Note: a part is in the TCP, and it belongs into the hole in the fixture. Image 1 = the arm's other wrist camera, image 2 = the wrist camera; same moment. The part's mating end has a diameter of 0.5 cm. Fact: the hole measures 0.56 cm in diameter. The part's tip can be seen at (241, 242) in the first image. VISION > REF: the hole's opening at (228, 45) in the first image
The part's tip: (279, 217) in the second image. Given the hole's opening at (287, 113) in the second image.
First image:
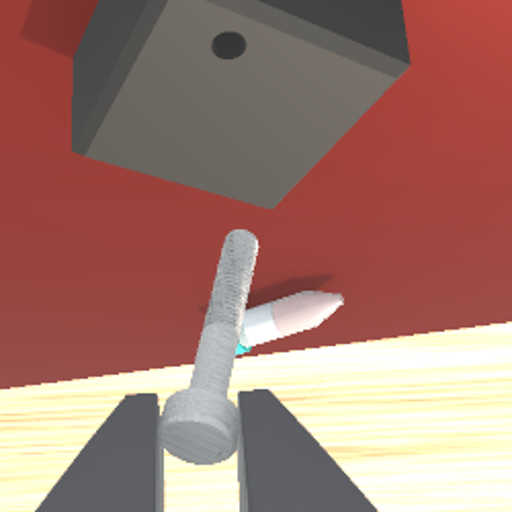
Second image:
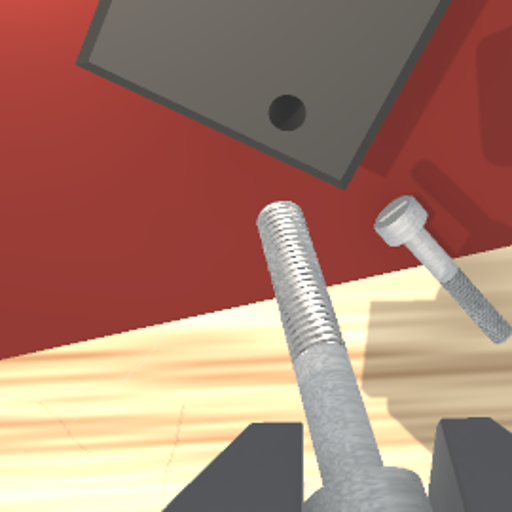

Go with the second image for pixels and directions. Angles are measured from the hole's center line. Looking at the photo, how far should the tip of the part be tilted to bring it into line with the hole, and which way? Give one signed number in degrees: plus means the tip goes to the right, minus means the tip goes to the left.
13°

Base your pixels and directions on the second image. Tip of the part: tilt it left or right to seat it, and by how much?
Right by 13°

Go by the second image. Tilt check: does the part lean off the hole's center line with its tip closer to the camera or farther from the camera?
Closer

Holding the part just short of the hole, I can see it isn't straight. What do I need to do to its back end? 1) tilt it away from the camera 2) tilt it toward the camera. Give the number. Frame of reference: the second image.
2

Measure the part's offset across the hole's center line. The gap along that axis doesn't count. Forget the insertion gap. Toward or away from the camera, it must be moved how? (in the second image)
Toward the camera

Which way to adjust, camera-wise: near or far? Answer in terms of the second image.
Near.
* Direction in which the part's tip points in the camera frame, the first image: [0.16, -0.80, 0.58]
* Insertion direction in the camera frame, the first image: [-0.05, -0.95, 0.30]
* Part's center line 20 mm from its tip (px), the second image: (323, 371)
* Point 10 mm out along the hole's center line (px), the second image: (286, 133)
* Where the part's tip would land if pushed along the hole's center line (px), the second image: (286, 119)
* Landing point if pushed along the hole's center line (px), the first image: (229, 41)

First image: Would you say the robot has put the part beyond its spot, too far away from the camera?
No

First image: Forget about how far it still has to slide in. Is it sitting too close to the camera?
Yes
